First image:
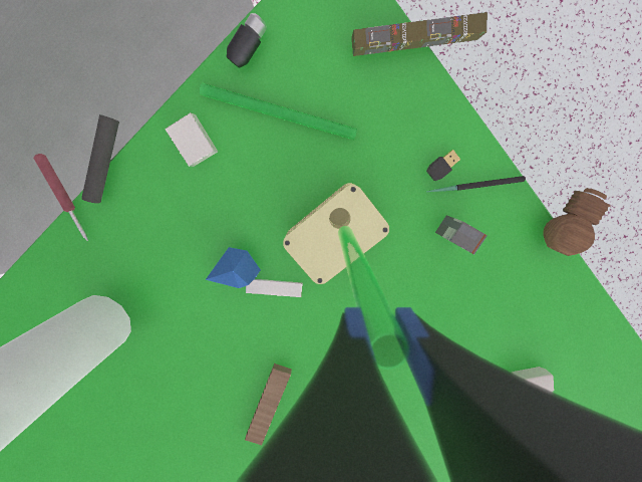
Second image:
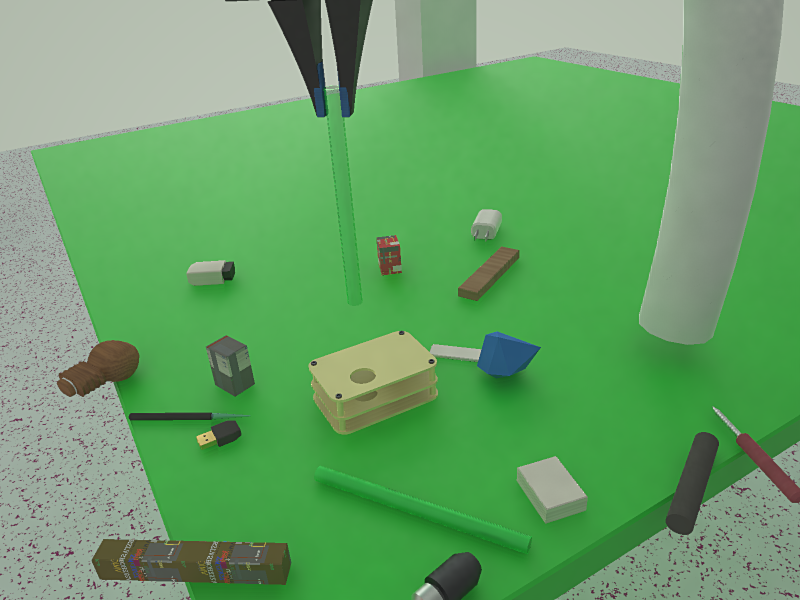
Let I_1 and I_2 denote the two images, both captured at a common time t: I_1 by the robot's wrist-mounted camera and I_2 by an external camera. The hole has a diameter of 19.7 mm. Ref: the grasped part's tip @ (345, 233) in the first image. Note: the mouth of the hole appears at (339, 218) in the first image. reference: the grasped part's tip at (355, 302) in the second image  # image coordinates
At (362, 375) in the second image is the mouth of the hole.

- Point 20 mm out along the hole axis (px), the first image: (341, 222)
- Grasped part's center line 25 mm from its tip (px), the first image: (348, 241)
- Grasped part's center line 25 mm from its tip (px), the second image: (351, 270)
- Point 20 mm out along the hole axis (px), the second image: (360, 353)
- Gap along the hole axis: 0.064 m
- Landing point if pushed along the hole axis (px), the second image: (362, 375)
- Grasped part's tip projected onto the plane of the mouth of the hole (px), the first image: (339, 218)
